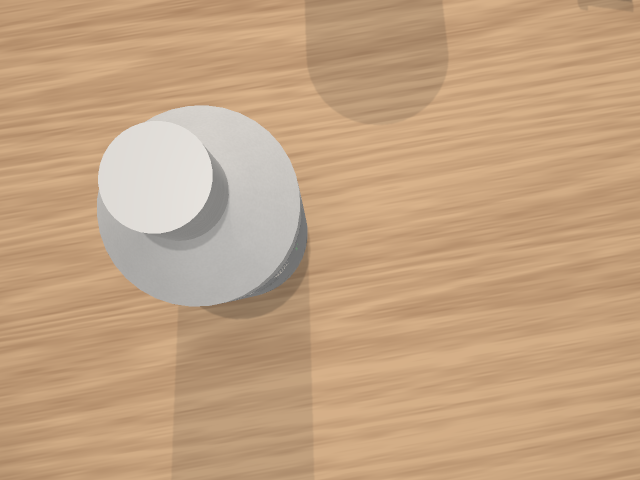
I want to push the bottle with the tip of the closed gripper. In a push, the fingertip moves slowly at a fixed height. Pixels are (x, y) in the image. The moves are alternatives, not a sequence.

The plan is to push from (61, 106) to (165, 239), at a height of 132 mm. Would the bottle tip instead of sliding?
Yes

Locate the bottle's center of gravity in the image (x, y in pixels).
(223, 219)

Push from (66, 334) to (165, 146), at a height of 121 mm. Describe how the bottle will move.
It starts to tip over.

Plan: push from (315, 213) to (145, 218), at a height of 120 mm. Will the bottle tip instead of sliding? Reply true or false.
true
